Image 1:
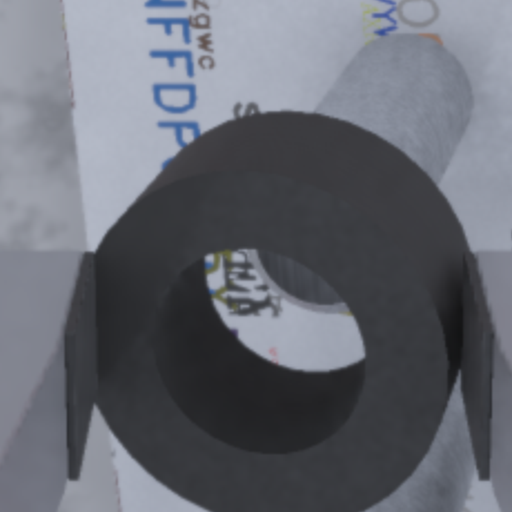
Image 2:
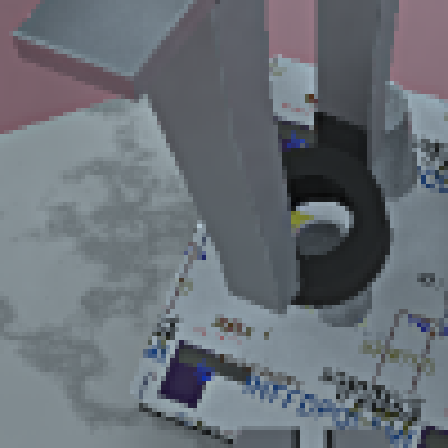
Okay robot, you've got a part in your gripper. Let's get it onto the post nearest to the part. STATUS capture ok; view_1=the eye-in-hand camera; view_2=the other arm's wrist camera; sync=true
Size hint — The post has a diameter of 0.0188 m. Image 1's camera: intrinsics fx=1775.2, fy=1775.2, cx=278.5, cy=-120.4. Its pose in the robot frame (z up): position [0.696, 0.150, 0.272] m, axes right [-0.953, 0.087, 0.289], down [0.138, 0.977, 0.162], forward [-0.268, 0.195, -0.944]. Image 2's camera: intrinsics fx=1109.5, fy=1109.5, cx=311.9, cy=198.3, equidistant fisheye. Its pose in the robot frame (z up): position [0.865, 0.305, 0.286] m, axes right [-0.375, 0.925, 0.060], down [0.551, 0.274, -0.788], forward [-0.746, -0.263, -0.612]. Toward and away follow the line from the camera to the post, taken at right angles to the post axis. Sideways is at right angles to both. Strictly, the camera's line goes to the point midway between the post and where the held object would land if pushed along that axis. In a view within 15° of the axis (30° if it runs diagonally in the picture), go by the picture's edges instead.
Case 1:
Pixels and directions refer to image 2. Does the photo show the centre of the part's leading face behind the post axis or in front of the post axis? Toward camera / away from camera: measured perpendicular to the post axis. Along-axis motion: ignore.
in front
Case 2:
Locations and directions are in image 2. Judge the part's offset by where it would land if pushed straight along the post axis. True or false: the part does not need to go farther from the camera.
False
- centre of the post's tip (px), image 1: (317, 244)
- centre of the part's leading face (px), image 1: (302, 277)
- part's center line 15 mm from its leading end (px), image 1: (265, 339)
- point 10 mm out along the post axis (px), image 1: (294, 282)
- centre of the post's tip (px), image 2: (319, 245)
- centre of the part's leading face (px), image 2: (319, 238)
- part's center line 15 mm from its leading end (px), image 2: (311, 219)
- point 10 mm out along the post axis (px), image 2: (314, 233)
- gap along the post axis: 7 mm
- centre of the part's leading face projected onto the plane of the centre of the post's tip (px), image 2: (322, 247)
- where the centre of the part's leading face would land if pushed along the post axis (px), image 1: (317, 252)
